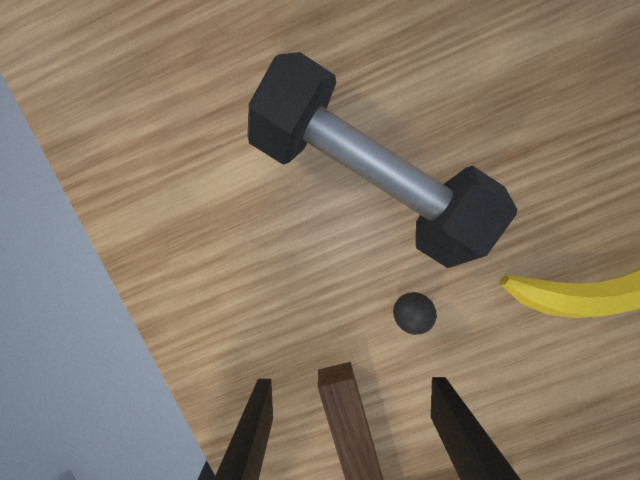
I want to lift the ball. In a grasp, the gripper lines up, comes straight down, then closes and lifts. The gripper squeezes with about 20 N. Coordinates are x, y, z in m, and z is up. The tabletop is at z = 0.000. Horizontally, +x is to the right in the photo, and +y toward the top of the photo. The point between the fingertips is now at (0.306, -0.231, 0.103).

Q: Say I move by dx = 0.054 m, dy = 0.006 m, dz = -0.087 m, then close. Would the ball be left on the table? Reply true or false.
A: false

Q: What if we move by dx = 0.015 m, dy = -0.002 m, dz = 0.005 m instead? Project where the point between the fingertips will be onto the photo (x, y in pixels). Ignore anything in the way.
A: (386, 410)

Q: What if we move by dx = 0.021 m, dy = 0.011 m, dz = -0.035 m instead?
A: (383, 340)

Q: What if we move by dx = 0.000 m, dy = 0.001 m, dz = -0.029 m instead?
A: (346, 361)

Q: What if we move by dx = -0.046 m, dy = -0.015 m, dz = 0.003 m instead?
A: (251, 432)
